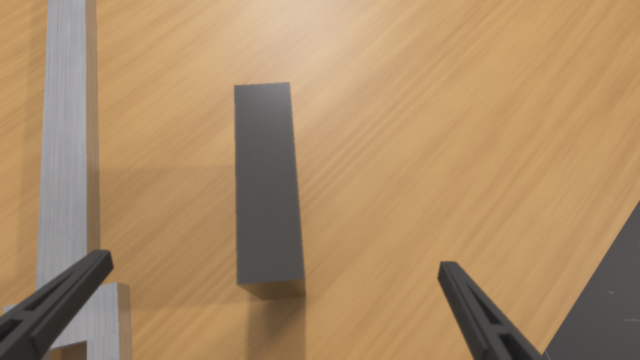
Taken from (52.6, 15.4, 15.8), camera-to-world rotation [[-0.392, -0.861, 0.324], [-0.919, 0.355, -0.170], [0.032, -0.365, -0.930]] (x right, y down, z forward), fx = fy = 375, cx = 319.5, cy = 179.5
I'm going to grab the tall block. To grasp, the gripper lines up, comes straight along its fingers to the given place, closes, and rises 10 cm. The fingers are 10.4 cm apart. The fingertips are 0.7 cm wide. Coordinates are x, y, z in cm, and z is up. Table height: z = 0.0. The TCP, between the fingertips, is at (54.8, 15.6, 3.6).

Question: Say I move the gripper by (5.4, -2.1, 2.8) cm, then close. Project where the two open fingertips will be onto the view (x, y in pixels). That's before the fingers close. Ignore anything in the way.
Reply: (100, 51) and (440, 66)

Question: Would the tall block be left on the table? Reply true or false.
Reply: true

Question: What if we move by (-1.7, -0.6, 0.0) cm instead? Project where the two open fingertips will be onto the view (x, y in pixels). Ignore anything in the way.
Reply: (145, 302) and (482, 312)

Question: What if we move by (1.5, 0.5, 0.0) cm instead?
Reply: (88, 223) and (404, 234)
